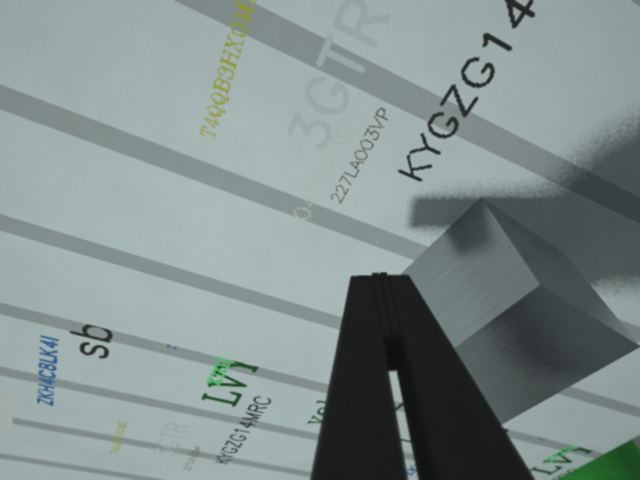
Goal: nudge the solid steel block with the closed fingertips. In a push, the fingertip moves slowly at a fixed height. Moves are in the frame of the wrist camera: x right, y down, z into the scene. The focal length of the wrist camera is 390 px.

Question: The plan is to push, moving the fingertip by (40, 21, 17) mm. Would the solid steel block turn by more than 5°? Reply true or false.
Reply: false

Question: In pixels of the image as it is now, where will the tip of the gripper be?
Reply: (495, 348)

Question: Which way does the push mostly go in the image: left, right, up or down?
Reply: right

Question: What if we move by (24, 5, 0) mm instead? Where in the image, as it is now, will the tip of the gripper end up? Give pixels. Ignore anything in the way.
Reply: (463, 307)

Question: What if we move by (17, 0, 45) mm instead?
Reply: (403, 274)

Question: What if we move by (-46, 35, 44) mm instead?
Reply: (244, 365)

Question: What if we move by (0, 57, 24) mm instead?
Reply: (366, 448)

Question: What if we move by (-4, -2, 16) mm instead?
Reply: (358, 276)

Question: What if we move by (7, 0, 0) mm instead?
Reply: (401, 289)
